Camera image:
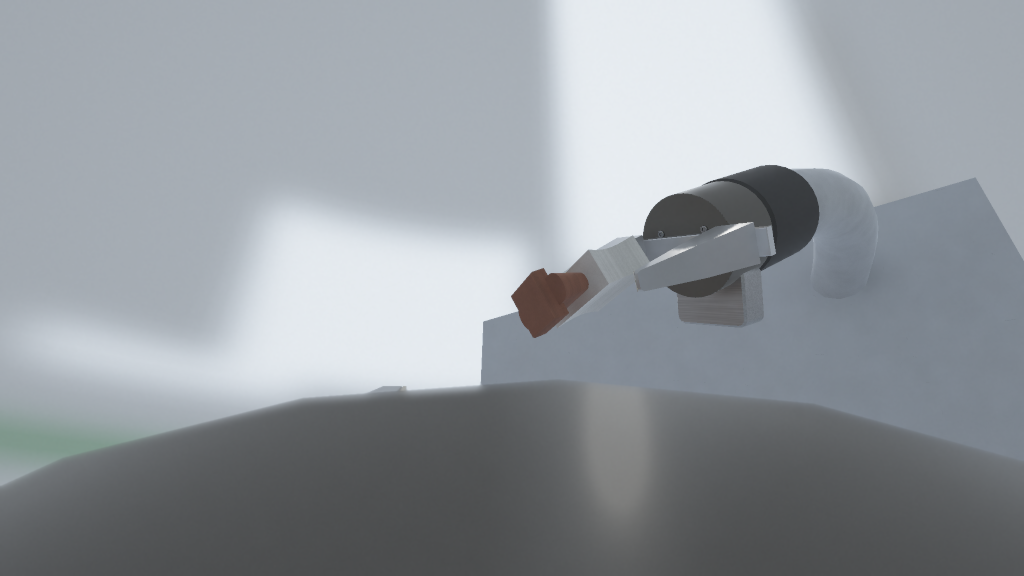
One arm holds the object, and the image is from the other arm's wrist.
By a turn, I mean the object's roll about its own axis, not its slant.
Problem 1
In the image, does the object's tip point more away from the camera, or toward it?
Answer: toward
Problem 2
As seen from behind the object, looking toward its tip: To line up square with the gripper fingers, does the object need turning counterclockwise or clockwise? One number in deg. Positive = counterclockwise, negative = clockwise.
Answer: +28
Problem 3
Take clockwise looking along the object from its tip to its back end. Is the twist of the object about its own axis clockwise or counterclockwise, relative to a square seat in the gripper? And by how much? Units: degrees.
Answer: counterclockwise, 28°
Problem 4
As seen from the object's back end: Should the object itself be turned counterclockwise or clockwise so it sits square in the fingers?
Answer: counterclockwise
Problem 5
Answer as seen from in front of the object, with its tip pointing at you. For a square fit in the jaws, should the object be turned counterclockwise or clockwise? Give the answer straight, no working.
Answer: clockwise
